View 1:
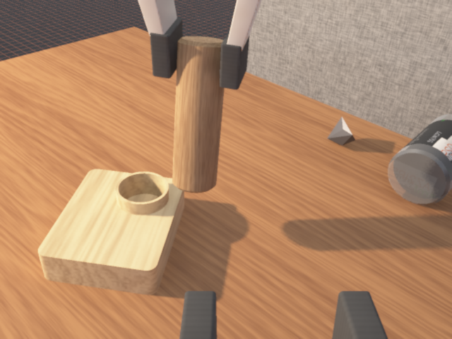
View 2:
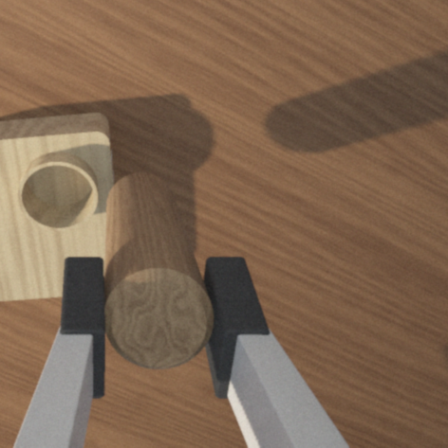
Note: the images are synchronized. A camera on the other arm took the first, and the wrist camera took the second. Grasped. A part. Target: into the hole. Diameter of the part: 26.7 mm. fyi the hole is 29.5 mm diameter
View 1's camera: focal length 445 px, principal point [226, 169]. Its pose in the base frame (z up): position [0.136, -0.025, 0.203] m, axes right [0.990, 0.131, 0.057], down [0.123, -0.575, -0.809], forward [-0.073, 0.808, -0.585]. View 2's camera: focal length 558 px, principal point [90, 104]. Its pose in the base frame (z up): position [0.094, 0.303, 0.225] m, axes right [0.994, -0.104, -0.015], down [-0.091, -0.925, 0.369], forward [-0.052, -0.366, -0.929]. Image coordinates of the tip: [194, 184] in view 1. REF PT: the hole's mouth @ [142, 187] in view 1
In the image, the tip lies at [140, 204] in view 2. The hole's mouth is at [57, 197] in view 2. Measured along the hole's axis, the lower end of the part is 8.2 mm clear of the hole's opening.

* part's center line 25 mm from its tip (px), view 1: [196, 146]
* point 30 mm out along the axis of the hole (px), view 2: [51, 241]
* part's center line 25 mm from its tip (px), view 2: [144, 228]
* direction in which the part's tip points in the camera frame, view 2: [0.04, -0.16, 0.99]
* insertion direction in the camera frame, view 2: [0.02, -0.37, 0.93]
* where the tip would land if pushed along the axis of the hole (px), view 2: [139, 193]
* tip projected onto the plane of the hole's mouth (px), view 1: [194, 195]

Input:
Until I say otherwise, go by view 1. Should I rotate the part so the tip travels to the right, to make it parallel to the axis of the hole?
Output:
yes

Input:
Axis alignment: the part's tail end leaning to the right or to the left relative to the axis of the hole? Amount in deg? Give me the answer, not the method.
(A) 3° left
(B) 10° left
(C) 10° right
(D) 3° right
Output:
D

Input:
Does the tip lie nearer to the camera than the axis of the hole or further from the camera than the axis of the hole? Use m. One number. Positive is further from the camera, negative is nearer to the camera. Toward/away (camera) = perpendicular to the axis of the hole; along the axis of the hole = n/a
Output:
-0.0094

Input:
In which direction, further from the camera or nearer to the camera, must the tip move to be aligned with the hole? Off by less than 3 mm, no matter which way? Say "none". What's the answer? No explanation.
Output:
further

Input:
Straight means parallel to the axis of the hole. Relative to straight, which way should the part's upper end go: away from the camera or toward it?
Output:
Its upper end should go toward the camera.

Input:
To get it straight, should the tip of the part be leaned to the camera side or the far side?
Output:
Lean it 12° to the far side.
